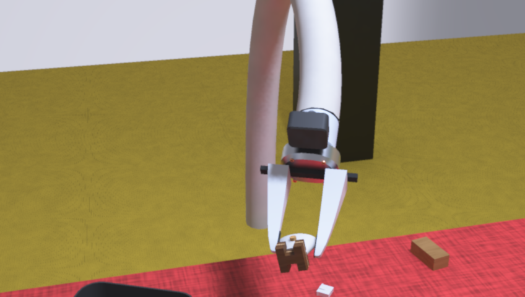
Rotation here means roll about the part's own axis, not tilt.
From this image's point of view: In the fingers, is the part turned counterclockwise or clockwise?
counterclockwise
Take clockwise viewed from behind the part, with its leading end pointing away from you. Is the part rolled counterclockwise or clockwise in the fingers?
clockwise
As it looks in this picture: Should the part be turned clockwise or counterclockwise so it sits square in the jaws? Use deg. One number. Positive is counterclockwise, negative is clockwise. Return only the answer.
-14
